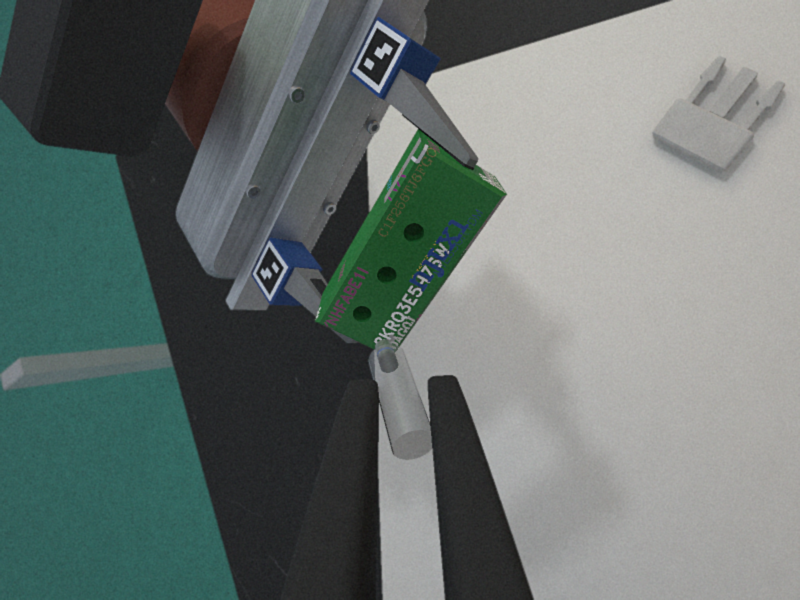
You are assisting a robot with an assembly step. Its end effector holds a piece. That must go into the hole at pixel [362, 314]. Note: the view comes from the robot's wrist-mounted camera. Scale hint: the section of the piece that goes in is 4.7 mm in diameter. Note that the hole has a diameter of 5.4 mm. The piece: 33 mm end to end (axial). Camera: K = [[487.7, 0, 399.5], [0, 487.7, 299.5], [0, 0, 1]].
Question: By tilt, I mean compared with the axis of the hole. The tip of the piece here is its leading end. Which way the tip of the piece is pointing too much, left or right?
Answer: It points too much to the left.
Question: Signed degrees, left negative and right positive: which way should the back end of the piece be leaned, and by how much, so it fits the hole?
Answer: -13.1°
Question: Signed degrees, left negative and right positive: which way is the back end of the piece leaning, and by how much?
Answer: +13.1°
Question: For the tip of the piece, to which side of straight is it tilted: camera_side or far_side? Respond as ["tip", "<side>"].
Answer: ["tip", "camera_side"]
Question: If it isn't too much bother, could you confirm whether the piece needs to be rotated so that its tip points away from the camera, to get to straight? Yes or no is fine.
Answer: Yes
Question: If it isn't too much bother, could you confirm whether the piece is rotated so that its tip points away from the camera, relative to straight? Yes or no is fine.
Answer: No
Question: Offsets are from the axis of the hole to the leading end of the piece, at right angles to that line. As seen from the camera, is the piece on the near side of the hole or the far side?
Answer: far
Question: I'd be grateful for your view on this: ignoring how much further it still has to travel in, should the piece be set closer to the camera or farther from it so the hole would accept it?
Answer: closer
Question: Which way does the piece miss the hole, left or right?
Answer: right
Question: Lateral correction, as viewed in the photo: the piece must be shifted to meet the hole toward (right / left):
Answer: Left
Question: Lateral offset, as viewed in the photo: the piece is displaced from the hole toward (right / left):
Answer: Right
